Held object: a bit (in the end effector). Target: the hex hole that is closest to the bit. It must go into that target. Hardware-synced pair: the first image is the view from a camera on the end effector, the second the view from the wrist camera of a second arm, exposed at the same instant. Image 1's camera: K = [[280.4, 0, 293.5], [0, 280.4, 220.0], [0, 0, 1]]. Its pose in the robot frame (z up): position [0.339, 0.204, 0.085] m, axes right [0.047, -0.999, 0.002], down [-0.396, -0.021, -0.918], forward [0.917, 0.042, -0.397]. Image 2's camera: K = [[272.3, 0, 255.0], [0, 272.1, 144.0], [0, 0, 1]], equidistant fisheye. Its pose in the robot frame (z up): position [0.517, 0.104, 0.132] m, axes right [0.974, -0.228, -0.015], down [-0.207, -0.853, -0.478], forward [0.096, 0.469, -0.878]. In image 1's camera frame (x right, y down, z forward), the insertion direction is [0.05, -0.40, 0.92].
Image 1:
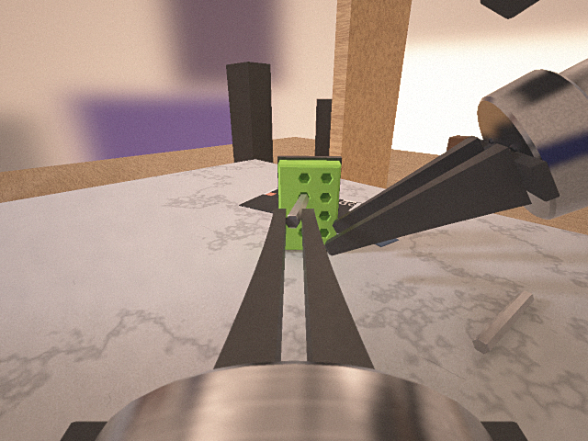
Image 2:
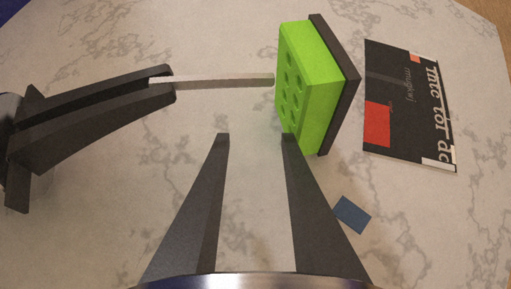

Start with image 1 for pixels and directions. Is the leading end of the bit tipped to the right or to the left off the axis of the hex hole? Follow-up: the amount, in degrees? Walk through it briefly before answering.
Leading end at [303, 198]
50 mm back along its center line: [296, 213]
If it were straight, that would be at [302, 224]
The difference has a component of 6.5 px to the left
At about 1.61 px/mm, that's 6.5 / 1.61 = 4.0 mm
Its back end leans asin(4.0 / 50) = 5° that way, so its leading end points to the right
=> 5 deg right
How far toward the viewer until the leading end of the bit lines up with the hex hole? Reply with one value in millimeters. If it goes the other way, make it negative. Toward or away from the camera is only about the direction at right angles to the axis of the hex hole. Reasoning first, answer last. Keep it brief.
Image 1: leading end at [303, 198], hex hole at [304, 197]
Image 2: leading end at [273, 79], hex hole at [286, 79]
Let g be the gap along the axis, d the offset away from image 1's camera, and s the offset to the right in image 1
s ≈ -0.1 mm
In image 1 it looks 1.0 mm out along the axis: 0.32 g + 0.95 d = 1.0
In image 2 it looks 7.5 mm out along the axis: 0.97 g + 0.19 d - 0.16 s = 7.5
Solving: g = 8.0 mm, d = -1.7 mm
=> -1.7
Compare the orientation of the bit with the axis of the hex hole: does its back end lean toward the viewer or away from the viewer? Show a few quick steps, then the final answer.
If it were straight, the bit would be seen about 19° from end-on
It's seen about 11° from end-on
Its back end leans 19 - 11 = 8° toward the viewer, so its leading end points away from the viewer
=> Toward
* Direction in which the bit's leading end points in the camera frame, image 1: [0.12, -0.25, 0.96]
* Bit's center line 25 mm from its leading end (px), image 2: [230, 80]
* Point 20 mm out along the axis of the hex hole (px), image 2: [253, 85]
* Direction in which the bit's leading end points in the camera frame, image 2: [0.98, -0.06, 0.19]
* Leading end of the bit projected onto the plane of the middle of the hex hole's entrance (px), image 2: [286, 77]
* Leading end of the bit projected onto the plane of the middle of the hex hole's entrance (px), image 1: [304, 195]
